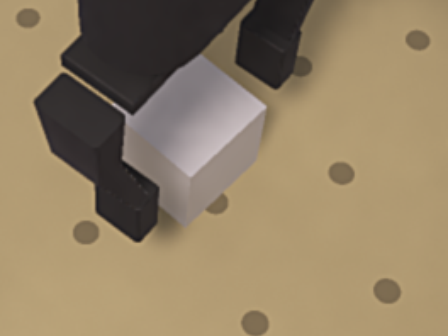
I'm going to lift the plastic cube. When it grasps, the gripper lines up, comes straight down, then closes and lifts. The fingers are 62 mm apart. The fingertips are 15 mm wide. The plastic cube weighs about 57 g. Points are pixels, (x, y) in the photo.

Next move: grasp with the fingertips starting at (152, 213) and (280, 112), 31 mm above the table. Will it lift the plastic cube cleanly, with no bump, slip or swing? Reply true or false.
true
